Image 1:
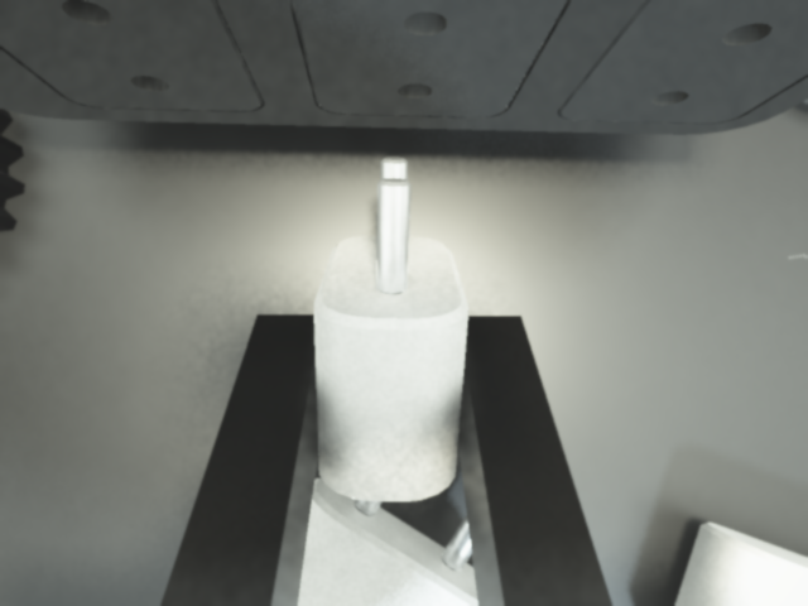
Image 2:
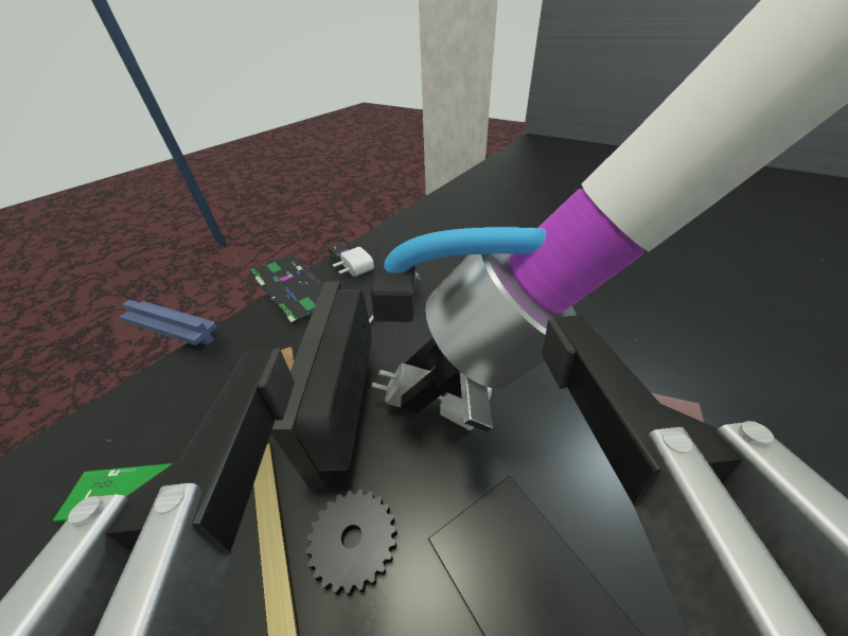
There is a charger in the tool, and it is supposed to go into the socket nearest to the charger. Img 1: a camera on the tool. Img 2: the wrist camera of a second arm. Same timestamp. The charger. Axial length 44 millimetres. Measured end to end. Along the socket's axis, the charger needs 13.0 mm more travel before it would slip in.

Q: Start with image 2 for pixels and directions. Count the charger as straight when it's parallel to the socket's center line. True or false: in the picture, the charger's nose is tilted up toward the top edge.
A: True
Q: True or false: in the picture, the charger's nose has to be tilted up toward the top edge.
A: False
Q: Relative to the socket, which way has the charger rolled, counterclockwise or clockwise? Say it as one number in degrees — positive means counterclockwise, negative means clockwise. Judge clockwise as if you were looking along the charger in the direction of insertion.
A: 1
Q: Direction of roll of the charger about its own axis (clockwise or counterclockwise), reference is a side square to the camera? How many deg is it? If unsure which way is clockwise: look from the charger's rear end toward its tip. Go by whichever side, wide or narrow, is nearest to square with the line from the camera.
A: Clockwise, 36°
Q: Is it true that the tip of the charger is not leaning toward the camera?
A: No
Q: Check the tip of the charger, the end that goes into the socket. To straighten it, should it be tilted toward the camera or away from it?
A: Away from it
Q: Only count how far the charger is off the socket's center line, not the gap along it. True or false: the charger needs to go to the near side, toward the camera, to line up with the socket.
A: True
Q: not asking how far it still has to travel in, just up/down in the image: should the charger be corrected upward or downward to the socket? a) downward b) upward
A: b
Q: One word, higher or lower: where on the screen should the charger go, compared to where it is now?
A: higher
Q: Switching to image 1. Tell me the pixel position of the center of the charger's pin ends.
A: (394, 168)
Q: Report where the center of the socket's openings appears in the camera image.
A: (419, 61)
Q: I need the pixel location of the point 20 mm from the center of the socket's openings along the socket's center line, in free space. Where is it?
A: (419, 206)
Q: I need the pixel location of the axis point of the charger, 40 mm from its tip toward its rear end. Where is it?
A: (388, 404)
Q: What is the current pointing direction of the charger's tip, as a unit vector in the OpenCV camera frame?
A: [0.03, -0.93, -0.37]
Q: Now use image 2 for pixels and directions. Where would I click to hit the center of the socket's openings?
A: (358, 370)
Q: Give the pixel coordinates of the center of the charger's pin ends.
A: (375, 378)
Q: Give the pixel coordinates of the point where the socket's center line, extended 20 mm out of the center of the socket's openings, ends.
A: (383, 370)
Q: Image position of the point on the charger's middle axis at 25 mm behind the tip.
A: (404, 386)
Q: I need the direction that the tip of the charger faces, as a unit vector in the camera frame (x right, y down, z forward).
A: [-0.92, -0.30, -0.26]
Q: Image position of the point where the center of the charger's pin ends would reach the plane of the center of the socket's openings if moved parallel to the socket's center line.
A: (359, 378)
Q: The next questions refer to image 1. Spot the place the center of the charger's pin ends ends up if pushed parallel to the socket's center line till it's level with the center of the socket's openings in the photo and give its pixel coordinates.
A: (395, 81)
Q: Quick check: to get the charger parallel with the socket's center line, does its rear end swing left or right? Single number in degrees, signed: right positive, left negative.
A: 1
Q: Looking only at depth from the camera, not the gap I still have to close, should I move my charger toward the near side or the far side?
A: Toward the near side.
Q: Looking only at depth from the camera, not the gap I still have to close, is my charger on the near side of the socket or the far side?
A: It's on the far side.
